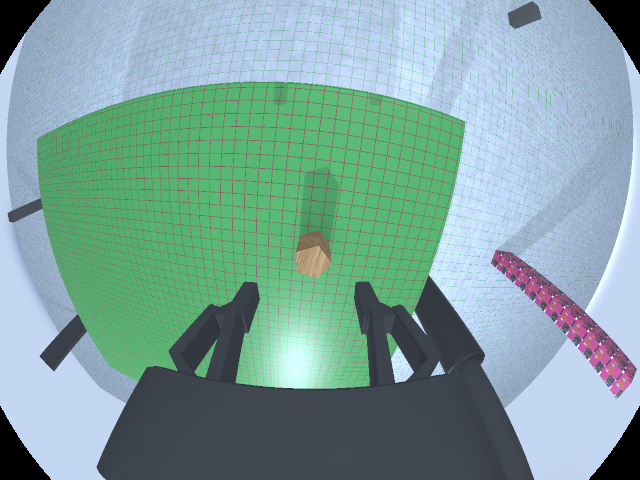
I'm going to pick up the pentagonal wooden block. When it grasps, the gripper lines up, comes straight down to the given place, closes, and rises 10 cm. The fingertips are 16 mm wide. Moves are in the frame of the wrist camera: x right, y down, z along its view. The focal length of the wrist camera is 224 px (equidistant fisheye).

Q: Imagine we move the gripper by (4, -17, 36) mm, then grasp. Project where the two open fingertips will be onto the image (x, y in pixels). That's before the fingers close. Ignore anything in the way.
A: (272, 263) and (352, 262)

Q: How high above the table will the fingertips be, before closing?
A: 48 mm

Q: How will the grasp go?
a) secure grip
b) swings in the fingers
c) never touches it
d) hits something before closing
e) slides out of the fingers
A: c

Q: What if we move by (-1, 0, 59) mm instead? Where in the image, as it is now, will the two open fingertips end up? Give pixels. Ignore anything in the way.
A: (273, 277) and (344, 277)

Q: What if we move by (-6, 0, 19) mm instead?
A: (258, 285) and (344, 285)

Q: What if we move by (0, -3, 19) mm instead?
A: (264, 282) and (351, 282)

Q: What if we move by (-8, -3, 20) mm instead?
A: (255, 281) and (340, 281)
